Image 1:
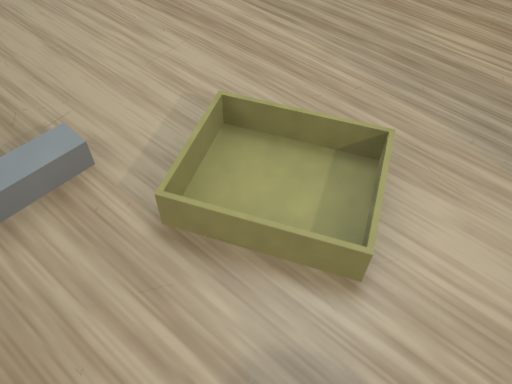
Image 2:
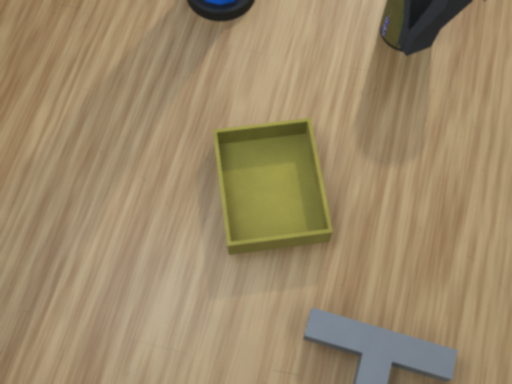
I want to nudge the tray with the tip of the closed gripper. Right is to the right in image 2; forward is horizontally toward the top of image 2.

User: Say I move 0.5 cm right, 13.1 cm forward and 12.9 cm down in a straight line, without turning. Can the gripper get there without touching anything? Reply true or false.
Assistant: true
